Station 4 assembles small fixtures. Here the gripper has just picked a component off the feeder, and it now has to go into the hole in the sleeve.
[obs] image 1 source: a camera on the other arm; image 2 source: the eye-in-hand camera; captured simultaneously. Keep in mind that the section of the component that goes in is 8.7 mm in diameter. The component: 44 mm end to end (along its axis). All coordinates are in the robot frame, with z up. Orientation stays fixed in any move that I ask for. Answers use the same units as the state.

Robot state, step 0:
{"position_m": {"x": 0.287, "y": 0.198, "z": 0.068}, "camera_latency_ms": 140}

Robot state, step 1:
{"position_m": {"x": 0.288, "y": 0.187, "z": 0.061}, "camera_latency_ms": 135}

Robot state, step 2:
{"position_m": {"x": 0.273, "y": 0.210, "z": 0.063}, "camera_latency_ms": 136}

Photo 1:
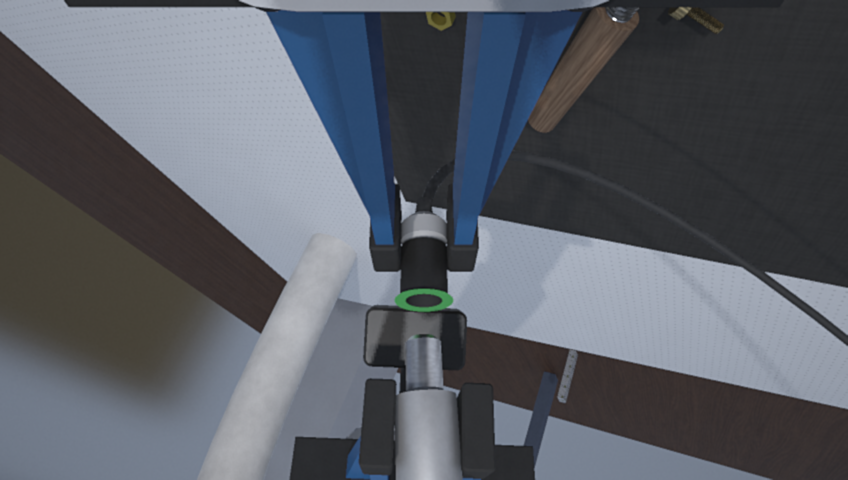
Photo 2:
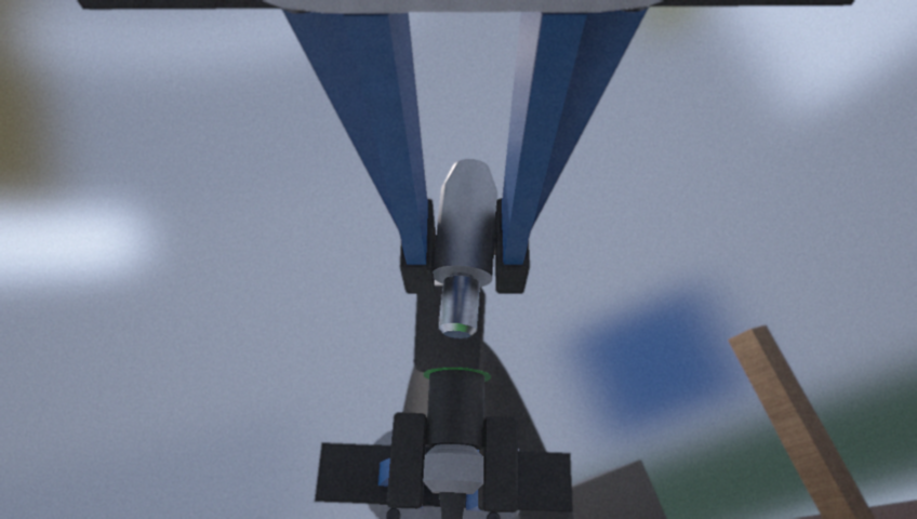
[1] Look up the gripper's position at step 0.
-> {"x": 0.287, "y": 0.198, "z": 0.068}
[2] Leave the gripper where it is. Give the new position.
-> {"x": 0.273, "y": 0.210, "z": 0.063}
